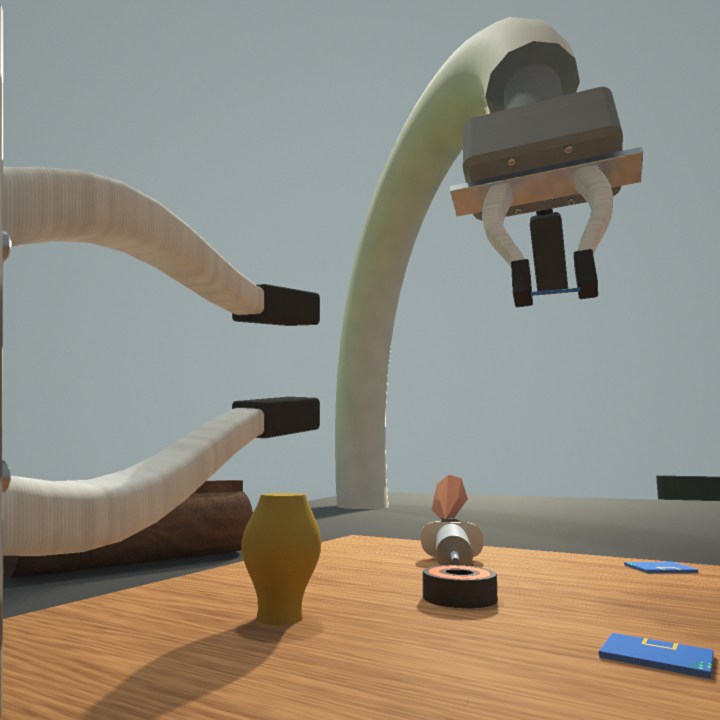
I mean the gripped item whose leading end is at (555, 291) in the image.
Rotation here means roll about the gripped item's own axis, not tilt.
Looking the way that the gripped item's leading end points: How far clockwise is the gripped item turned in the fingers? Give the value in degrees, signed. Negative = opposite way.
-3
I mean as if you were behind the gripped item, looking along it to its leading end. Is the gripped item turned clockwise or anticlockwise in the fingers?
Anticlockwise
